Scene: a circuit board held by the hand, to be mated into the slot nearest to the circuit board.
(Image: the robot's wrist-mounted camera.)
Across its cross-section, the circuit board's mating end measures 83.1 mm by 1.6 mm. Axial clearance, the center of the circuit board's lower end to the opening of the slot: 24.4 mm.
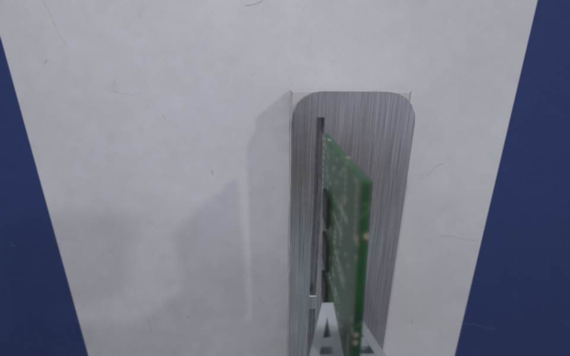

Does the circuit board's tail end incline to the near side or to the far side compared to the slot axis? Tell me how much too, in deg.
0 deg
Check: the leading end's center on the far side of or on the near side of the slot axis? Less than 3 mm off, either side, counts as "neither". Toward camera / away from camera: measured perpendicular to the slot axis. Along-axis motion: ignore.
neither
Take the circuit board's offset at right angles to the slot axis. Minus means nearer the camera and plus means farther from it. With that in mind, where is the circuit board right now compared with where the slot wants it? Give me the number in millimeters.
+1.8 mm
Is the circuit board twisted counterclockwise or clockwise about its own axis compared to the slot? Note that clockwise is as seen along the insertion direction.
Counterclockwise
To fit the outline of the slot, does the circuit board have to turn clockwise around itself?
Yes
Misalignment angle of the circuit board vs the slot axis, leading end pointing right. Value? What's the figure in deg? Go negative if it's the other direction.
0
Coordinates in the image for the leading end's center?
[323, 250]
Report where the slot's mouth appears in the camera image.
[316, 216]
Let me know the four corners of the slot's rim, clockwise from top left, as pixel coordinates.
[316, 120], [323, 120], [315, 294], [309, 294]
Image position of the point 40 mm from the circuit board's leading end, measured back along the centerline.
[346, 348]
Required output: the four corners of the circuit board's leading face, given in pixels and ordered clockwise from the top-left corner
[322, 139], [327, 139], [324, 337], [320, 337]
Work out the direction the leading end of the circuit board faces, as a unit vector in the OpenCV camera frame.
[0.00, -0.30, 0.95]
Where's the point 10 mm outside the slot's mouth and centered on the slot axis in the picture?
[318, 226]
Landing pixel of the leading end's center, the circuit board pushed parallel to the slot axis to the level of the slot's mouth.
[316, 219]
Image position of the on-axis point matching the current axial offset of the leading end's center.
[323, 245]
